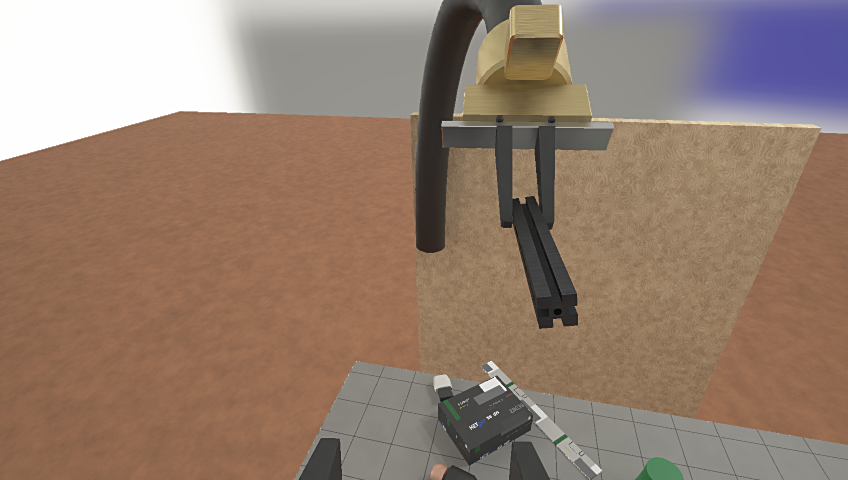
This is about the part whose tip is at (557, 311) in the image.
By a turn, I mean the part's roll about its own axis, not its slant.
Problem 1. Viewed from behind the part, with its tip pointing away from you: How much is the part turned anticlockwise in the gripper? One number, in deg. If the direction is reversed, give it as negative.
-10
